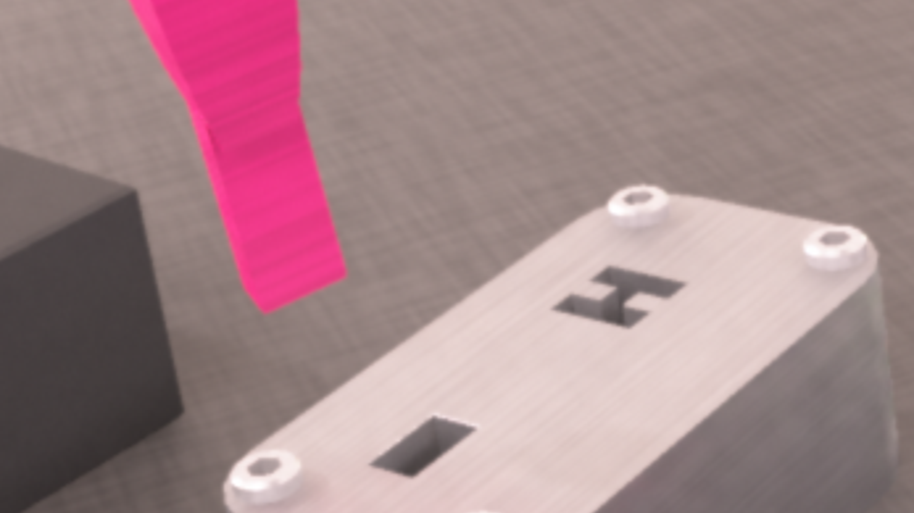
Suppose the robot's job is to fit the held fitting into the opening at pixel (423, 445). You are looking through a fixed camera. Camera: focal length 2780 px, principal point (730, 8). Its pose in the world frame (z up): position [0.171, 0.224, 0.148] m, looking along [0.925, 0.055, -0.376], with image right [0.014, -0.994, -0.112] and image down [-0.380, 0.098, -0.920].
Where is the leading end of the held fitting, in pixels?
(296, 284)
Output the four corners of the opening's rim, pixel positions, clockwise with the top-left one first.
(366, 464), (433, 414), (479, 426), (412, 477)
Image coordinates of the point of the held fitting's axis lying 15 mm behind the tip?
(256, 148)
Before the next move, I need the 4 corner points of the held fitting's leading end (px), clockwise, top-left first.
(247, 291), (327, 255), (345, 277), (265, 314)
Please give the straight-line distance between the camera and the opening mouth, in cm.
25.0 cm
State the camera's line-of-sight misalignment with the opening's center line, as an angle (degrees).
60.1
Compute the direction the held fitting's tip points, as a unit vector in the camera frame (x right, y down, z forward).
[0.15, 0.83, 0.53]
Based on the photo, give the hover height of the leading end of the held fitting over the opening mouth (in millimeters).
13.7
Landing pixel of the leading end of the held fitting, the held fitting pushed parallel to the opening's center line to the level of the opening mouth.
(322, 417)
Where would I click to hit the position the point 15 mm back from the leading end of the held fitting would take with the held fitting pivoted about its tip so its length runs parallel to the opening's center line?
(267, 132)
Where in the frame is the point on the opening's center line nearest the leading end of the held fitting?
(399, 309)
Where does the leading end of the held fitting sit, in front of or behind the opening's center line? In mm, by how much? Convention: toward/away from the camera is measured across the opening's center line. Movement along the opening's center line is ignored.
8.6 mm behind
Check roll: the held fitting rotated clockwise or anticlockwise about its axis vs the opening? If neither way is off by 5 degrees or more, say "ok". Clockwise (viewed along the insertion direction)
clockwise
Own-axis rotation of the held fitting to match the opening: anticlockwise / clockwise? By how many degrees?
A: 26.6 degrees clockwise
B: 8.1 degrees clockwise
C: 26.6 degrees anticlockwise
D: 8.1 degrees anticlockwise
C
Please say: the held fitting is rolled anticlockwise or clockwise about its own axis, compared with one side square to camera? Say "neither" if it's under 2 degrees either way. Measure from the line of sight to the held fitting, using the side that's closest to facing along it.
anticlockwise
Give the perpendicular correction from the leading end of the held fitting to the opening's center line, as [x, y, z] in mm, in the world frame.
[-6.5, -10.1, 0.0]
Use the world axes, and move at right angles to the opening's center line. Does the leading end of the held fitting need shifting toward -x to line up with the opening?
yes
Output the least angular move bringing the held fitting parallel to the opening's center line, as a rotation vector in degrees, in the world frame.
[2, 10, 0]
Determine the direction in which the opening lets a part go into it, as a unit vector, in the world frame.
[0.00, 0.00, -1.00]
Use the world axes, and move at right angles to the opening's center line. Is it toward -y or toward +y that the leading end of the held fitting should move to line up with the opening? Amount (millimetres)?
10.1 mm -y
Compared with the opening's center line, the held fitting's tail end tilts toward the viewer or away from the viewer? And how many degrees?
9.4 degrees toward
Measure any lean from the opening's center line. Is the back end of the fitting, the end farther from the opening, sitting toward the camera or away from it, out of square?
Toward the camera
